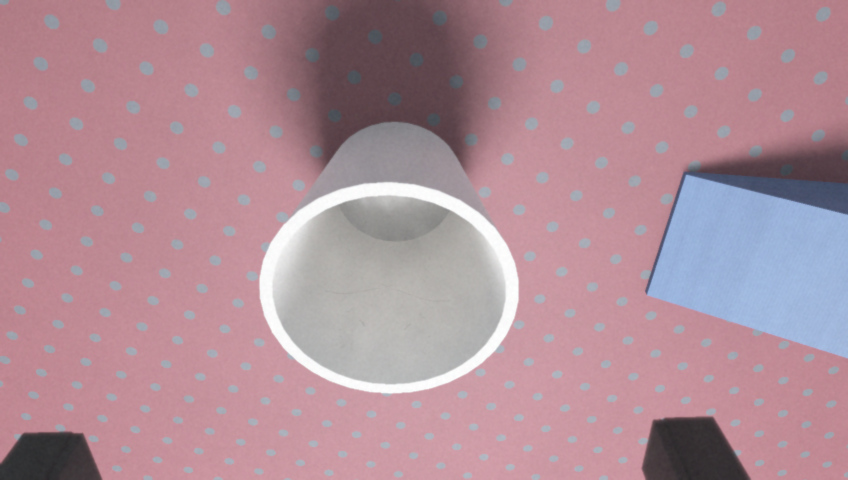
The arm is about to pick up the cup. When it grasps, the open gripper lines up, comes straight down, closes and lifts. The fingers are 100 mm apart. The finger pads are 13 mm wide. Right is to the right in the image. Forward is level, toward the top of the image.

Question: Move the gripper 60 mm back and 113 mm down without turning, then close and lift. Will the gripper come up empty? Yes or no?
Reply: Yes

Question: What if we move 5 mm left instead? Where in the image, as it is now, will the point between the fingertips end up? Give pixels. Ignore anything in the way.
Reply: [344, 450]

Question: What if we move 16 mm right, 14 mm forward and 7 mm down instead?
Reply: [456, 363]

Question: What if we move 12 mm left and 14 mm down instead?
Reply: [316, 394]

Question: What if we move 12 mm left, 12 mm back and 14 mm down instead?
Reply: [317, 437]

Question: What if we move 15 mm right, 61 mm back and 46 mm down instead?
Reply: [441, 468]
